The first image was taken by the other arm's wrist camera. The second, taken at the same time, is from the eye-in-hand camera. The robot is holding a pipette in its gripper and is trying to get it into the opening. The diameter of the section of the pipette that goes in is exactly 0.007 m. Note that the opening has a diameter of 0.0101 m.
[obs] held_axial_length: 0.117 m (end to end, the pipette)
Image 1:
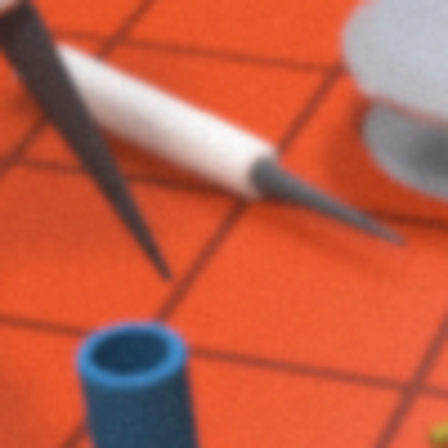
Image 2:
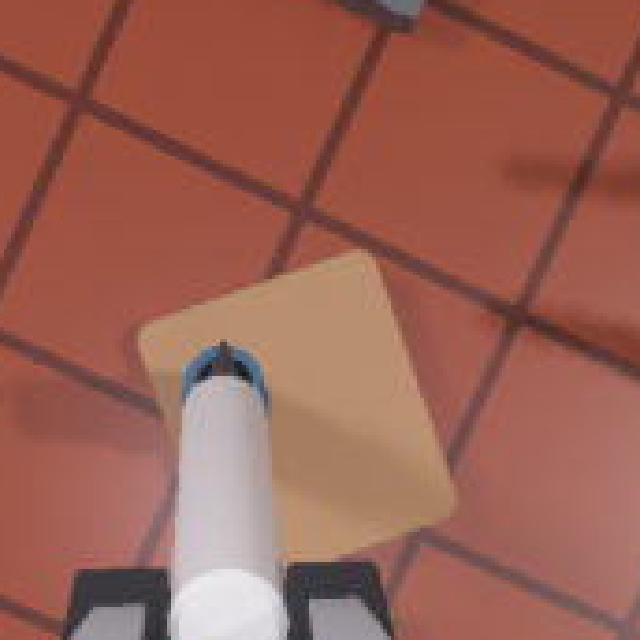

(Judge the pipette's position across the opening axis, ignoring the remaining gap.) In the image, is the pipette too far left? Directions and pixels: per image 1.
No

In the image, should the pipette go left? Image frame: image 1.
Yes

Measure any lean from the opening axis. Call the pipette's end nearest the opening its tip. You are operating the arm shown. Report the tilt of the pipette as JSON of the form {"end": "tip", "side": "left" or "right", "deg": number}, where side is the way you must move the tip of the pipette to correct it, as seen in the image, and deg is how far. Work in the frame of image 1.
{"end": "tip", "side": "left", "deg": 20}

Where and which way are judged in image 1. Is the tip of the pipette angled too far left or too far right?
Too far right

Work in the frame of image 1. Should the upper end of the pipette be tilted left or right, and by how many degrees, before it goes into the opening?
Right, 20 degrees
